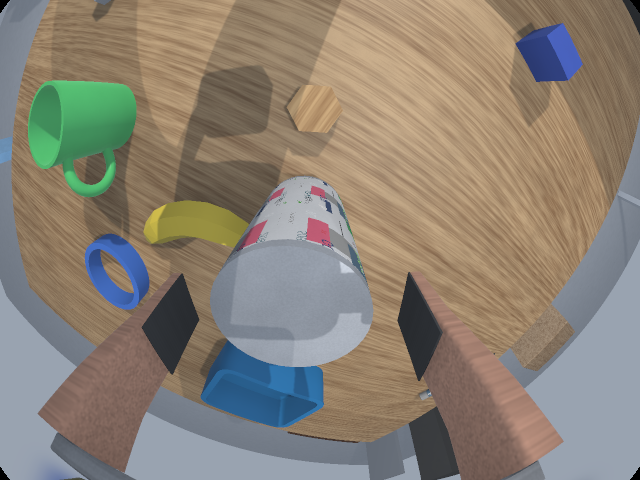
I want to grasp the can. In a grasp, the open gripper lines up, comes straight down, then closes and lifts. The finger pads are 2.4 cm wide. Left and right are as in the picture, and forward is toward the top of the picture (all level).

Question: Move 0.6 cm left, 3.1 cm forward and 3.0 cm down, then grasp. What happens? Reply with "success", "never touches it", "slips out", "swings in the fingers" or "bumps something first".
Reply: slips out
